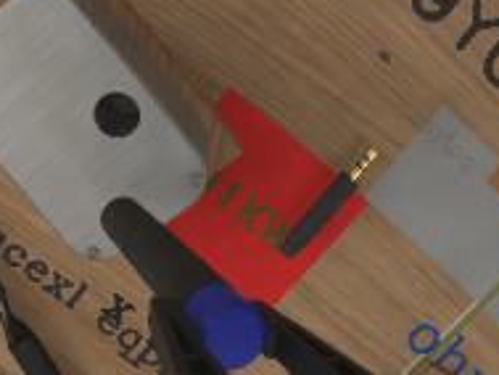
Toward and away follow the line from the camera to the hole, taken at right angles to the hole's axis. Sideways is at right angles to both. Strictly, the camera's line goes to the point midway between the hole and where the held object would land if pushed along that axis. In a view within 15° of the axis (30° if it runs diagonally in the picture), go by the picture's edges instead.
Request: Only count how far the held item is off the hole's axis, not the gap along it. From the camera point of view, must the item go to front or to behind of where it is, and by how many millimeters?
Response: To front, 24 mm
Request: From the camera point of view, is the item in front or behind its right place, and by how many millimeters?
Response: Behind, 24 mm
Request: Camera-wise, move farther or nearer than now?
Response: Nearer
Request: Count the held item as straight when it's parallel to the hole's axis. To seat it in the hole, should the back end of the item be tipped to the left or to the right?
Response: left
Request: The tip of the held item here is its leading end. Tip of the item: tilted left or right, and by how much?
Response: Left by 13°
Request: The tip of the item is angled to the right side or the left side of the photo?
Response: It is angled to the left side.
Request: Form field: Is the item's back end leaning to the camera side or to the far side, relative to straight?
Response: The back end leans 16° to the camera side.
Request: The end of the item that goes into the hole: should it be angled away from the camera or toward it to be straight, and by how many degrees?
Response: Toward the camera, 16°
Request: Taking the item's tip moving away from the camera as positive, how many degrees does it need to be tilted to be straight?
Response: -16°
